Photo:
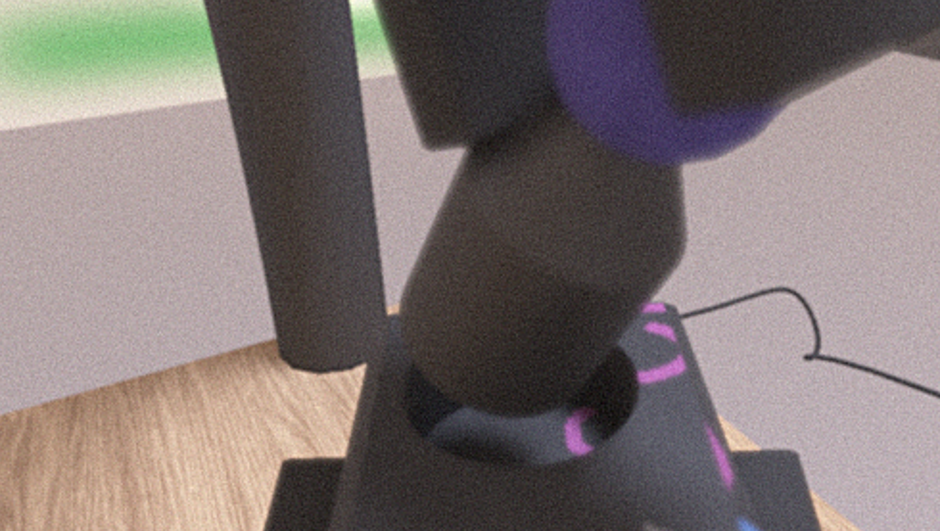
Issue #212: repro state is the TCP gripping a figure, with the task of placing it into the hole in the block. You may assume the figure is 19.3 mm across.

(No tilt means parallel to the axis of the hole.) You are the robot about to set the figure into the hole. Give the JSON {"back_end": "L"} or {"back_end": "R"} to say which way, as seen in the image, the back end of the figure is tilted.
{"back_end": "R"}
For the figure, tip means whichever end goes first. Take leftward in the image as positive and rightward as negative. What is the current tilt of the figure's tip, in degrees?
22°
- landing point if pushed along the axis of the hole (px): (499, 388)
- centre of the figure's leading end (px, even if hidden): (496, 329)
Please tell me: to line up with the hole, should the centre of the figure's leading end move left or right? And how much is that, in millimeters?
right, 2.2 mm
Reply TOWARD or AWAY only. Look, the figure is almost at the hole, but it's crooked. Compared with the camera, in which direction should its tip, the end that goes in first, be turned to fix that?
TOWARD
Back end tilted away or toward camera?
toward
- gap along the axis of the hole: 7.0 mm
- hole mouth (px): (520, 381)
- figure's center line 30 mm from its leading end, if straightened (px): (481, 13)
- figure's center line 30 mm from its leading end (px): (640, 93)
